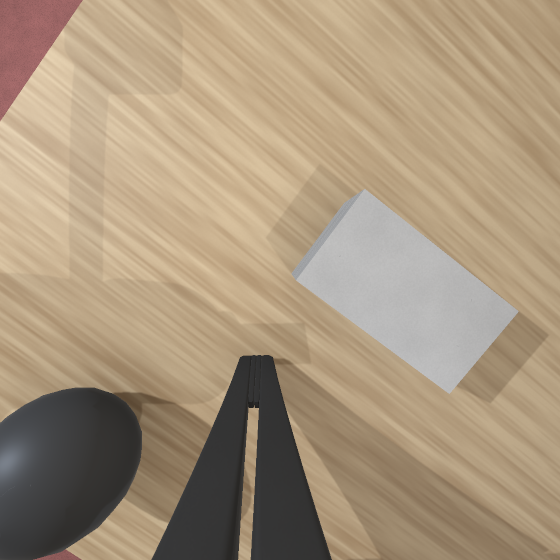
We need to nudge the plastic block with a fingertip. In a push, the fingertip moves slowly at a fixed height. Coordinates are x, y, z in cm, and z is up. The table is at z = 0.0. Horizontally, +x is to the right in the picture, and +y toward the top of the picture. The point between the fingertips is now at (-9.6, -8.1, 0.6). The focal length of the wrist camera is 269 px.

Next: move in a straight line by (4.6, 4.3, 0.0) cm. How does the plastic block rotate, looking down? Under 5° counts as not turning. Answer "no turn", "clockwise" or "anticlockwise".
clockwise

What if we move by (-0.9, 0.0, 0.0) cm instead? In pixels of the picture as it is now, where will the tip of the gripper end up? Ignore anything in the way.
(240, 358)

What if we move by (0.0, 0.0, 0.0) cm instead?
(256, 357)

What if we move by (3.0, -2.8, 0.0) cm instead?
(312, 407)

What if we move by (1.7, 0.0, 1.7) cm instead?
(290, 372)
